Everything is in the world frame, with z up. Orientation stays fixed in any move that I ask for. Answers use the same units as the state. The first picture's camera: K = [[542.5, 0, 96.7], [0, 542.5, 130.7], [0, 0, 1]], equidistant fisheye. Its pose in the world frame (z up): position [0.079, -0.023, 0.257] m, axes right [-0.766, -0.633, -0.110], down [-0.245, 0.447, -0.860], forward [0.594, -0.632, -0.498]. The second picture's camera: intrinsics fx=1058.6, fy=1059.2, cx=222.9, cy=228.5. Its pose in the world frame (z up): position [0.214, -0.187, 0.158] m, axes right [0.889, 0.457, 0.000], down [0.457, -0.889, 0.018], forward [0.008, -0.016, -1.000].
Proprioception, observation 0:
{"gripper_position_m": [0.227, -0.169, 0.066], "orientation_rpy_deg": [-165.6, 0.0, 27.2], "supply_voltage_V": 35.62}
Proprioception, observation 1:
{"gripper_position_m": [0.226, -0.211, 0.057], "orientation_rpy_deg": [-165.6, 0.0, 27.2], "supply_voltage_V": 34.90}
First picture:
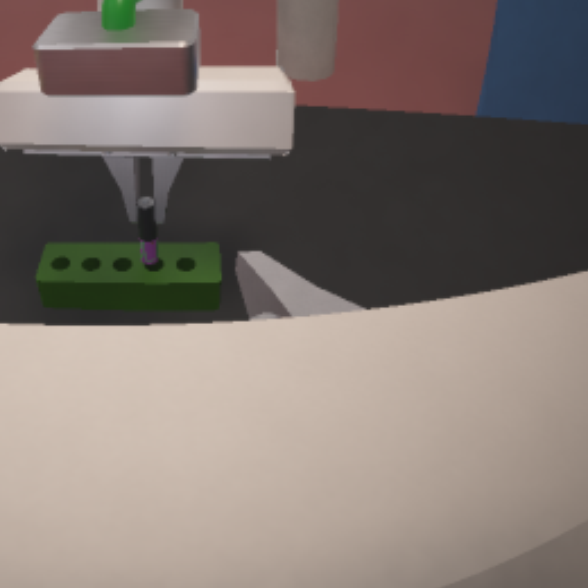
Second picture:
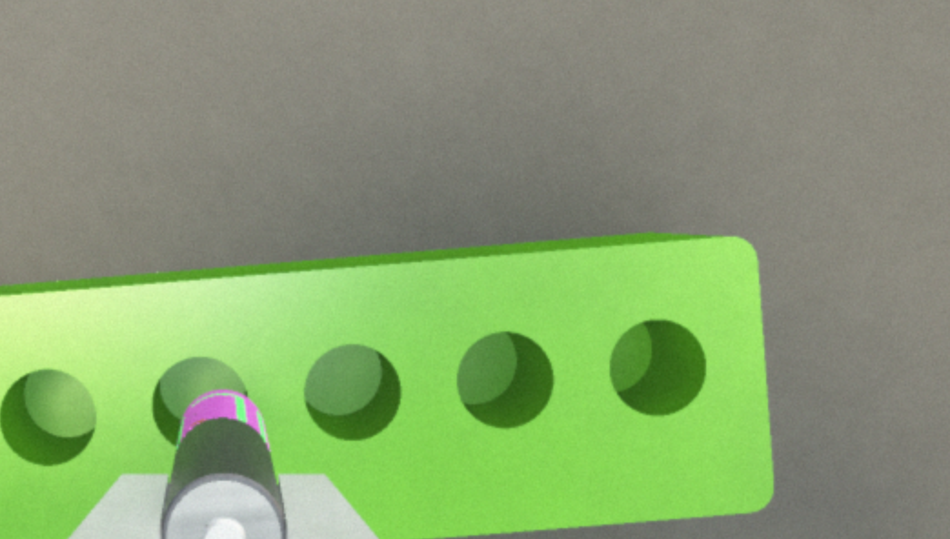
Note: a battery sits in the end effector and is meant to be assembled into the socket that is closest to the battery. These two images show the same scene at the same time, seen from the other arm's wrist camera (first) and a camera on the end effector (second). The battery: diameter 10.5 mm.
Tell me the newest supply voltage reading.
34.90 V
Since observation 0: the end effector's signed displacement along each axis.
[-0.001, -0.042, -0.009]
